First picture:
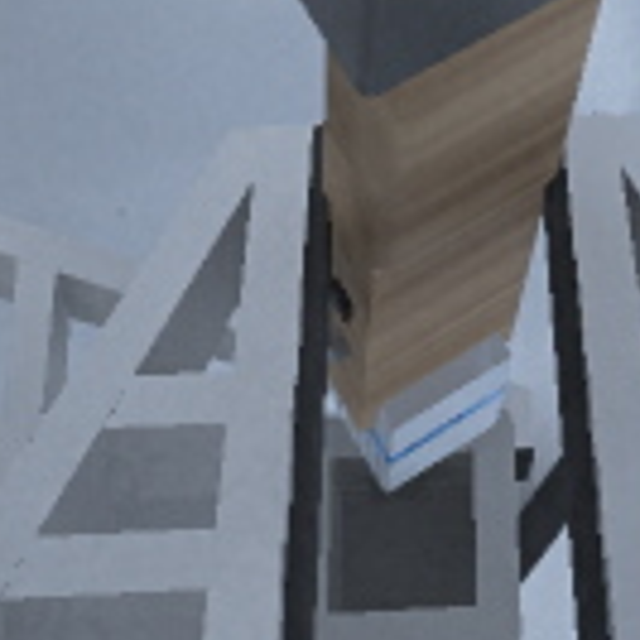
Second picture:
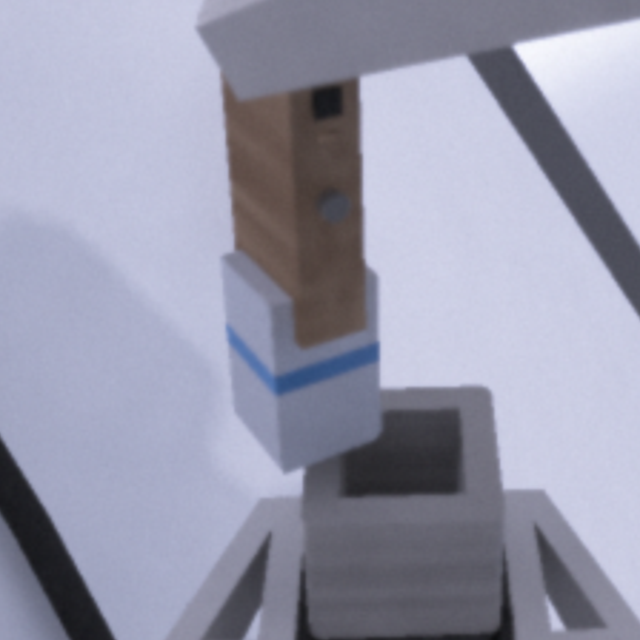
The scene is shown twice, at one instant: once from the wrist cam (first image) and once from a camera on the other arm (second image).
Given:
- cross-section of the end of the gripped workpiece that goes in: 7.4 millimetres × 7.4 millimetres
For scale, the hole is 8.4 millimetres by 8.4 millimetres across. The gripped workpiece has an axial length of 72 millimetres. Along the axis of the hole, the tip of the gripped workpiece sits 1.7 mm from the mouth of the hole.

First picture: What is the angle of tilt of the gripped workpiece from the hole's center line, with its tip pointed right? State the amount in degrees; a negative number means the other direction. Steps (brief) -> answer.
Tip at (407, 406)
50 mm back along its center line: (463, 22)
If it were straight, that would be at (347, 20)
The difference has a component of 113.8 px right
At about 25.57 px/mm, that's 113.8 / 25.57 = 4.5 mm
Its back end leans asin(4.5 / 50) = 5° that way, so its tip points left
Answer: -5

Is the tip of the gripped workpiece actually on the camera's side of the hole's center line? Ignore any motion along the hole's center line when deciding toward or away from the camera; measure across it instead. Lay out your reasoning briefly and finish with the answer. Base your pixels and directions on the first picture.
The first picture: tip at (407, 406), hole at (402, 530)
The second picture: tip at (307, 431), hole at (402, 451)
Let g be the gap along the axis, d the offset away from the first picture's camera, and s the offset to the right in the first picture
s ≈ 1.5 mm
In the first picture it looks 6.4 mm out along the axis: 0.24 g + 0.97 d - 0.02 s = 6.4
In the second picture it looks 1.5 mm out along the axis: 0.72 g - 0.12 d + 0.68 s = 1.5
Solving: g = 1.7 mm, d = 6.2 mm
Answer: no

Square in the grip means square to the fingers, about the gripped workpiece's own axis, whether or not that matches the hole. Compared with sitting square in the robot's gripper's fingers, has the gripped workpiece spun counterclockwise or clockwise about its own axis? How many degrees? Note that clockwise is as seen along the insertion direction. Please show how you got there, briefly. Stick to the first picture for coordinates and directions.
Across its tip, its midline runs from (358, 437) to (455, 376)
Square in the fingers, that would run from (351, 408) to (464, 405)
So it's rolled about 30° counterclockwise
Answer: counterclockwise, 30°

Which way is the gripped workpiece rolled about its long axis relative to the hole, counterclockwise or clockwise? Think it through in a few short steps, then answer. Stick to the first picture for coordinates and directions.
Across its tip, its midline runs from (358, 437) to (455, 376)
Matched to the hole, that would run from (351, 408) to (464, 405)
So it's rolled about 30° counterclockwise
Answer: counterclockwise

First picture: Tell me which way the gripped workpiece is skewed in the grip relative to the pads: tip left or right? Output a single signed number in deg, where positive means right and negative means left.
-4

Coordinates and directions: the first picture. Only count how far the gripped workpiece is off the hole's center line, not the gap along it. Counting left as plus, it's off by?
-1.5 mm

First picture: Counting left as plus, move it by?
1.5 mm

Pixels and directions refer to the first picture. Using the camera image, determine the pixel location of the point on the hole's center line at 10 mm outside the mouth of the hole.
(392, 482)

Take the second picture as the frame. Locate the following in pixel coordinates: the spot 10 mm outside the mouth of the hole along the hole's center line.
(400, 337)

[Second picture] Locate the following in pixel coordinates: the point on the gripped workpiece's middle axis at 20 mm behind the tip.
(292, 166)

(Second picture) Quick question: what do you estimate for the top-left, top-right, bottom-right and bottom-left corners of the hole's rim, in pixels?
(342, 411), (459, 408), (466, 493), (338, 497)

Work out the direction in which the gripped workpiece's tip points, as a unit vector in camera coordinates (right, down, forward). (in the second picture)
[-0.01, 0.89, 0.45]

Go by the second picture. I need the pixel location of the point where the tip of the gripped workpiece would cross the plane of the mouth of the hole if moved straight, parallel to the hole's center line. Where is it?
(308, 449)

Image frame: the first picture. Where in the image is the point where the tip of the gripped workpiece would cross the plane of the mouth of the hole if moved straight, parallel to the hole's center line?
(409, 415)

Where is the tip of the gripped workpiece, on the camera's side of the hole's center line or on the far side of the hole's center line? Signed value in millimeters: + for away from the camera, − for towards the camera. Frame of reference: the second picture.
0.8

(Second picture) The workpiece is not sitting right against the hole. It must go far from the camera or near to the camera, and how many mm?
Near to the camera, by 0.8 mm.
